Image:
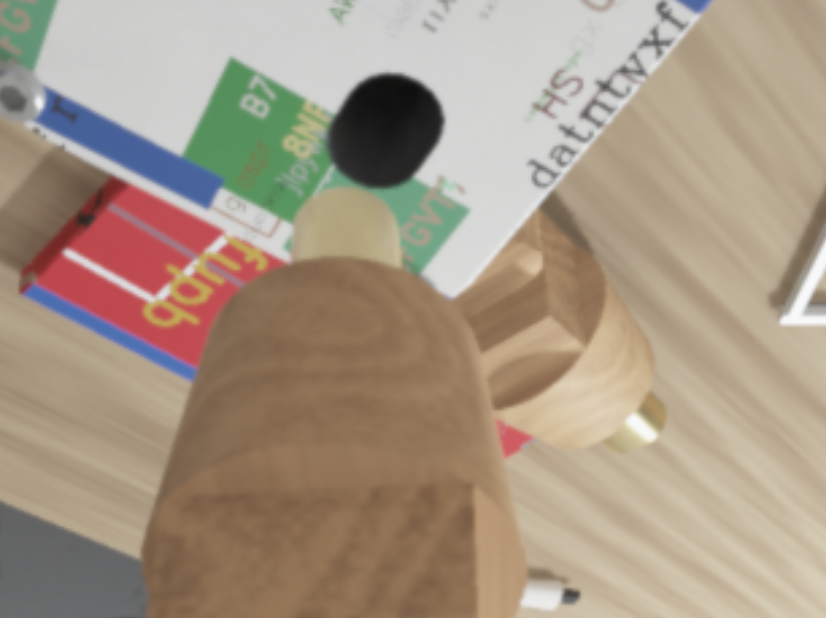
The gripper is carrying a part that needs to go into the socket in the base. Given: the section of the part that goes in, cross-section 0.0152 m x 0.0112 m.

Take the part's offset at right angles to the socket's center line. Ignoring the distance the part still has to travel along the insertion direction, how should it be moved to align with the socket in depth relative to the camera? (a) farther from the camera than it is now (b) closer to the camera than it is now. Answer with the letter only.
a

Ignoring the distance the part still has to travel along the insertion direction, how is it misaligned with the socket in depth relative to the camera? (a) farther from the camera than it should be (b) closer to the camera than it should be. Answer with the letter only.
b

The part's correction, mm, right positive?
1.9 mm
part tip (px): [347, 245]

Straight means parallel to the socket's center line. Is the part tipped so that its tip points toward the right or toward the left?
Its tip points toward the left.
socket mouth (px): [384, 133]

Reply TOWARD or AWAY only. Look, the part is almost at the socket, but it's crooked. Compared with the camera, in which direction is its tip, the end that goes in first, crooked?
AWAY

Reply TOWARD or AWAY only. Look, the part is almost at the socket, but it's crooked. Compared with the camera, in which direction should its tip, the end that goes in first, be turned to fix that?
TOWARD

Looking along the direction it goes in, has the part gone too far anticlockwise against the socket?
Yes

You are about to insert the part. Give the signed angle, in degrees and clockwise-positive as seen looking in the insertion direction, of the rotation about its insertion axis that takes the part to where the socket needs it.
+34°
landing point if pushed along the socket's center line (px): [370, 121]
